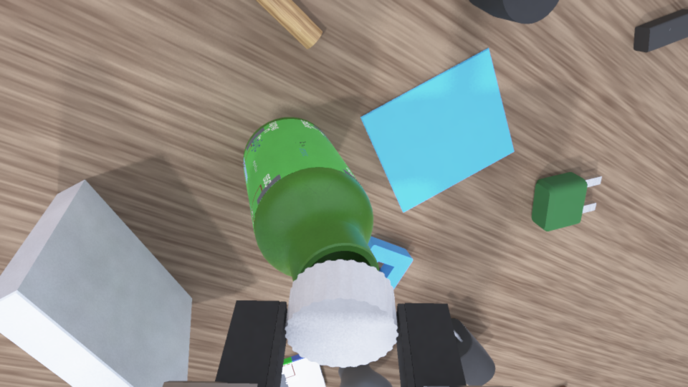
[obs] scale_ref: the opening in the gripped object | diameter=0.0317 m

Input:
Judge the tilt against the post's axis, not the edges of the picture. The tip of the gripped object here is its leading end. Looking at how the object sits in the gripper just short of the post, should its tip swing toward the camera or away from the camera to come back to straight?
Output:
Its tip should swing 4° away from the camera.
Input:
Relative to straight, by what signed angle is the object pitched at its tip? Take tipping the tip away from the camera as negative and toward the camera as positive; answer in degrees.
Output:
+4°
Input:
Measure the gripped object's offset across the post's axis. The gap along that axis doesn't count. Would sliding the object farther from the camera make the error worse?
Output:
Yes
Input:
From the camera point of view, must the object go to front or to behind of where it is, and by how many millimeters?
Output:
To front, 0.8 mm
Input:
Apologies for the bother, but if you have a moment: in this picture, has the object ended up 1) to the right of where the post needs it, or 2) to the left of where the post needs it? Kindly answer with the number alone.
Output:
2
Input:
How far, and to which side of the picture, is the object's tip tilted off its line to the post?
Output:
18° to the right
